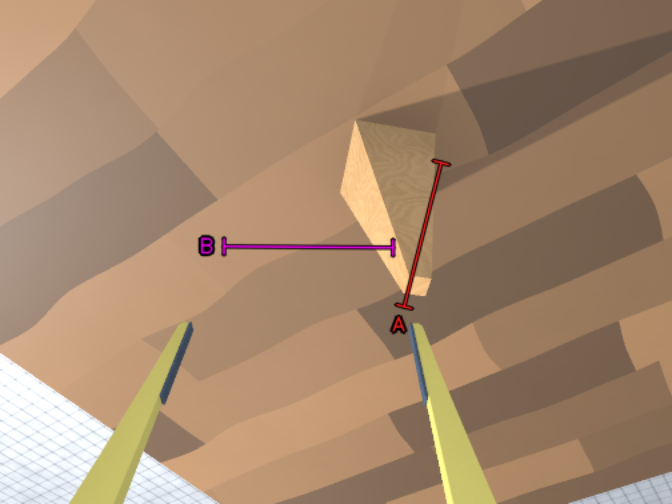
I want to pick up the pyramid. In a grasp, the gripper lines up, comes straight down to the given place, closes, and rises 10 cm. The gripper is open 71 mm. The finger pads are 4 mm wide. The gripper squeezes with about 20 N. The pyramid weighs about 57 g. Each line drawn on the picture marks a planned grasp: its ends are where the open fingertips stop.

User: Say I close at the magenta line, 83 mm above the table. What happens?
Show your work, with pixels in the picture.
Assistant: Open fingertips: [224, 246] and [393, 247]
Way in: a finger hits the pyramid at [403, 292].
Answer: A finger hits the pyramid on the way in.
